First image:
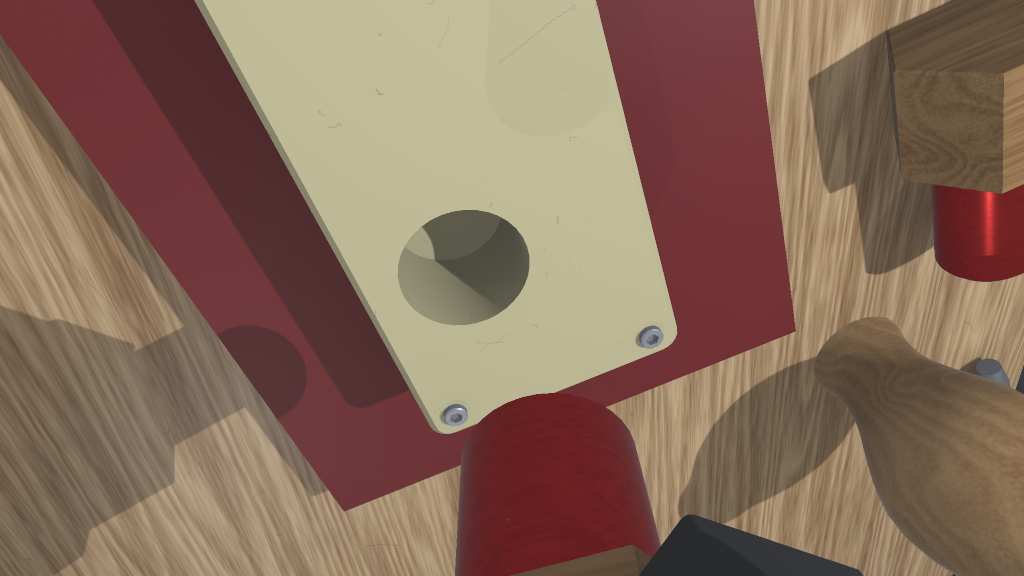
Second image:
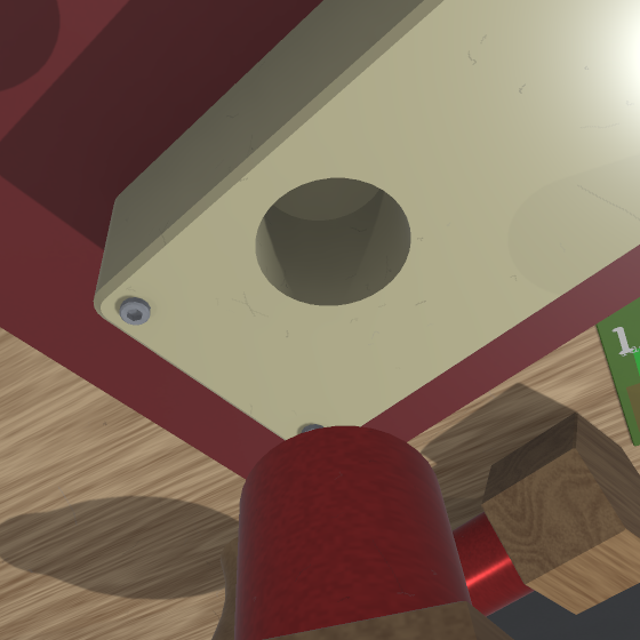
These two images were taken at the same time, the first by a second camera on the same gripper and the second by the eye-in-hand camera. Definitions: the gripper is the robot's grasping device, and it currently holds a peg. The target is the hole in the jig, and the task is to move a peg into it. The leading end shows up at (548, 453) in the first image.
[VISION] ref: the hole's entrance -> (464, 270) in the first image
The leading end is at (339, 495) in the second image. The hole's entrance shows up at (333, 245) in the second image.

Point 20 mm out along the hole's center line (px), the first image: (486, 341)
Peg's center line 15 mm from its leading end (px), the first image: (557, 547)
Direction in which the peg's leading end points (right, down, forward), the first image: [-0.02, -0.47, 0.88]
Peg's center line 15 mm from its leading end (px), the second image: (351, 602)
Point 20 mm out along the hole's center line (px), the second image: (346, 340)
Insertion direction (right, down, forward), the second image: [-0.04, -0.64, 0.77]
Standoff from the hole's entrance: 38.7 mm
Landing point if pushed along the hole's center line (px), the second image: (315, 279)
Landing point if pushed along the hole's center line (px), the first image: (490, 290)
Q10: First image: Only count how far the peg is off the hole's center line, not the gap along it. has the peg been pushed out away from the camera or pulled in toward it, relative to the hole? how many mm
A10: pushed out away from the camera, 5.5 mm
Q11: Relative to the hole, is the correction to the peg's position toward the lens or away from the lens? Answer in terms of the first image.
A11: Toward the lens
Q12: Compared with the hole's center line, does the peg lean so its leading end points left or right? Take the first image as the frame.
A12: Right
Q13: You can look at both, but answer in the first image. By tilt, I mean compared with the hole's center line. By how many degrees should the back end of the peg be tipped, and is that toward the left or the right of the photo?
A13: 9°, toward the right.
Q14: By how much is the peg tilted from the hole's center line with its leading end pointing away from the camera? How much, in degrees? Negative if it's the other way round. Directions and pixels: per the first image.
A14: 7
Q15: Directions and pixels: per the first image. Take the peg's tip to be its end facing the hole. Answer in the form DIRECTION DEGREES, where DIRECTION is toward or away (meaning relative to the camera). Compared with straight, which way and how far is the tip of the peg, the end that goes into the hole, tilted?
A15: away 7
